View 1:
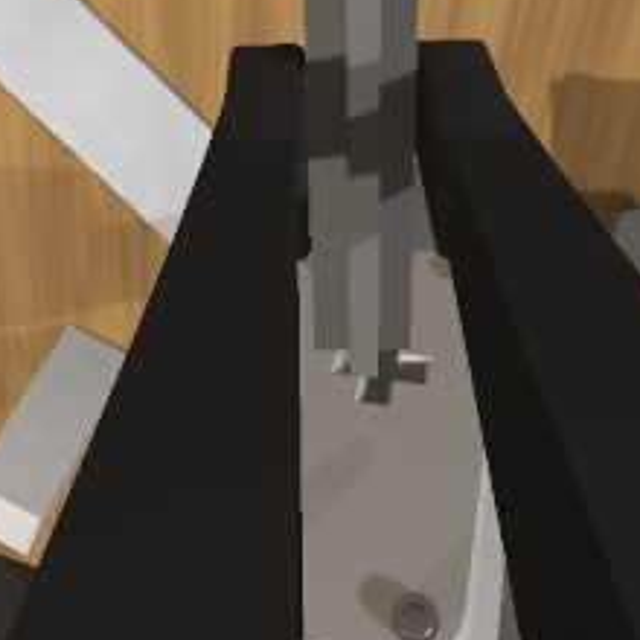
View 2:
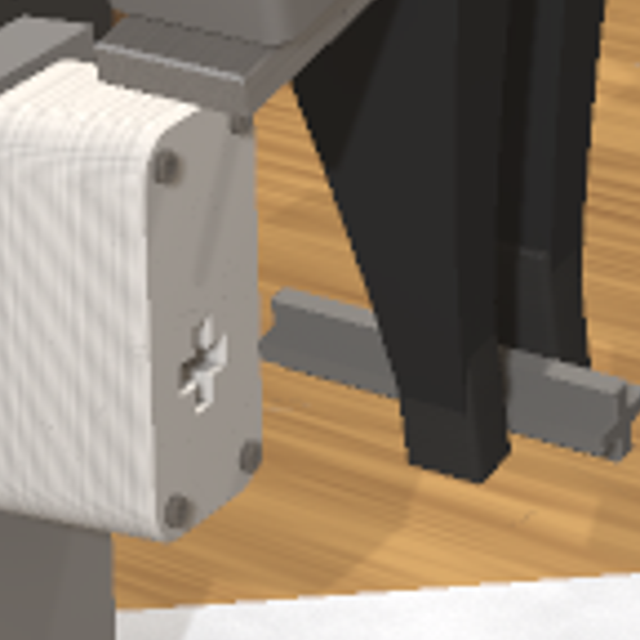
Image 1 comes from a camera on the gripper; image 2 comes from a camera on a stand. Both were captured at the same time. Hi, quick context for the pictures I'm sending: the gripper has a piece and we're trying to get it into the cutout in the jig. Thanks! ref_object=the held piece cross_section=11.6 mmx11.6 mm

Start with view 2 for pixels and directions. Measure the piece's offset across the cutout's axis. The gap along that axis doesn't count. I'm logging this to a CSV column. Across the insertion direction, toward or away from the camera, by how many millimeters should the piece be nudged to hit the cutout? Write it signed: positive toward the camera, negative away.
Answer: -3.6
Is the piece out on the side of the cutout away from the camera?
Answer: No
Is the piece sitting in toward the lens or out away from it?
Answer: in
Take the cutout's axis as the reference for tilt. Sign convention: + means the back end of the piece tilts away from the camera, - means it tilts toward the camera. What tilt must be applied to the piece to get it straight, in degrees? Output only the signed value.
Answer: +4
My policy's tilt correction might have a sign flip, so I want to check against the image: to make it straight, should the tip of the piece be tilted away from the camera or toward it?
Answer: The tip should be tilted toward the camera.
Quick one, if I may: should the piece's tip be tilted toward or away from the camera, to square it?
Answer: Toward
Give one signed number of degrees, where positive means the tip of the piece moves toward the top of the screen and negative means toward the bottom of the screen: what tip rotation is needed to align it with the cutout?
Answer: -5
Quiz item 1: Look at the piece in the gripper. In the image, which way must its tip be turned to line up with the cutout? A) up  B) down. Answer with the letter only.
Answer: B
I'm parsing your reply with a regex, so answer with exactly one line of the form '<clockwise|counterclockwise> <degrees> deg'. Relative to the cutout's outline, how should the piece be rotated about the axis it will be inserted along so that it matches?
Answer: clockwise 16 deg
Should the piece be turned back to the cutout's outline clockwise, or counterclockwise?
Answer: clockwise
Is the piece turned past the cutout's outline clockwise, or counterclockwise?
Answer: counterclockwise
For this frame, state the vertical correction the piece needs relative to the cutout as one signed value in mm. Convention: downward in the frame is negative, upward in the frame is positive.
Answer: -7.1 mm
